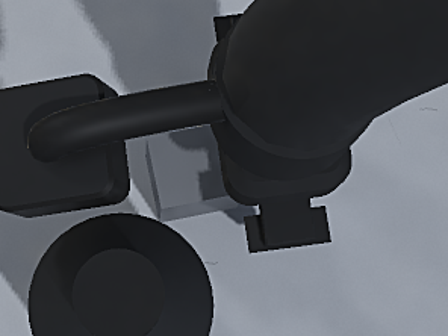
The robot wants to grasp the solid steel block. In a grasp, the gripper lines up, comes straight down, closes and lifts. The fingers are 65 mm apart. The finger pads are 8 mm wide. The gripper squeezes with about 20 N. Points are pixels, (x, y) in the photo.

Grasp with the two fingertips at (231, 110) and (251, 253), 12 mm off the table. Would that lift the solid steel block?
Yes
